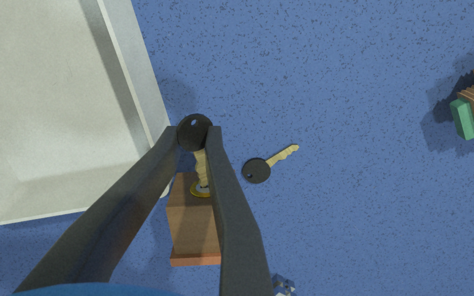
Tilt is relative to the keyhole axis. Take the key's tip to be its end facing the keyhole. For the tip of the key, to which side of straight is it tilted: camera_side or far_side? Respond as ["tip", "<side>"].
["tip", "far_side"]
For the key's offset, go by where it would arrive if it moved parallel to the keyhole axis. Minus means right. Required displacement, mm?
-1.8 mm
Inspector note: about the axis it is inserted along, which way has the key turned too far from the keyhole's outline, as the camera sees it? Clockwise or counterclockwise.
counterclockwise
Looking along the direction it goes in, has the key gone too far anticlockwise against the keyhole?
Yes
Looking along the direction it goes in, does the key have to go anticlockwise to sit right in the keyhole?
No
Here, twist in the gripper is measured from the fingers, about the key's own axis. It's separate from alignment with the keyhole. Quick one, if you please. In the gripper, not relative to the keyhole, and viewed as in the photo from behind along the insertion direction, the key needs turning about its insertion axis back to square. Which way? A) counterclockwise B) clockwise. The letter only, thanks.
B
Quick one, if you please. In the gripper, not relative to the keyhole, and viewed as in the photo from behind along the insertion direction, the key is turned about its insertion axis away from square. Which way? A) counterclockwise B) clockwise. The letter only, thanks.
A
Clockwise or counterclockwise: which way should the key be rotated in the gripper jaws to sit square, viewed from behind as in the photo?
Clockwise
